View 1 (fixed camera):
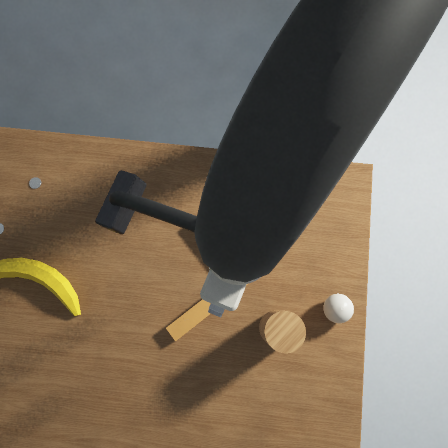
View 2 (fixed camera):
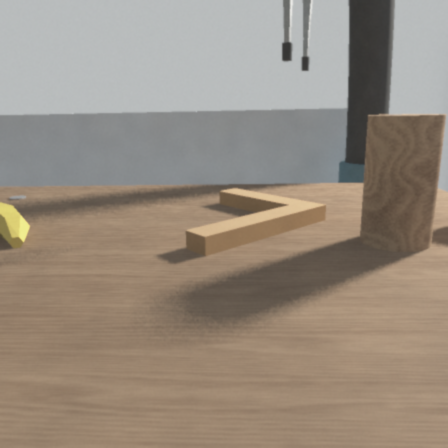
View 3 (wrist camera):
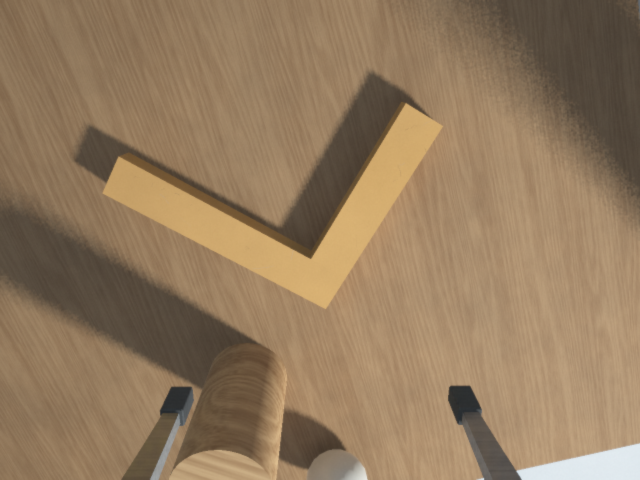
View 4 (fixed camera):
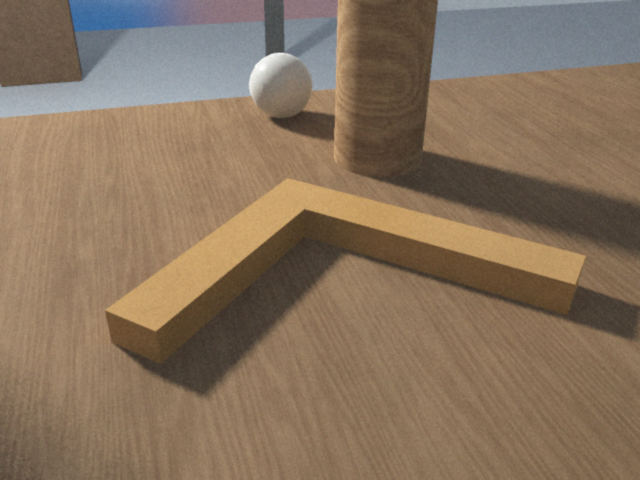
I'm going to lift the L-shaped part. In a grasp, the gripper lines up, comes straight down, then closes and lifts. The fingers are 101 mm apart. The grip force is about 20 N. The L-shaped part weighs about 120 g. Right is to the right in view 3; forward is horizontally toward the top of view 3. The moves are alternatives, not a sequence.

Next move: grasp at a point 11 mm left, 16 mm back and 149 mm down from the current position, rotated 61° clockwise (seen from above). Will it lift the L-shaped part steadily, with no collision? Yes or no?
Yes

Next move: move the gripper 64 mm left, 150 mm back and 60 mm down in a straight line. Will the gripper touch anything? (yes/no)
no

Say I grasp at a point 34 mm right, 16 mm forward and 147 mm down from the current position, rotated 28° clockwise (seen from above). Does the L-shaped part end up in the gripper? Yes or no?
Yes
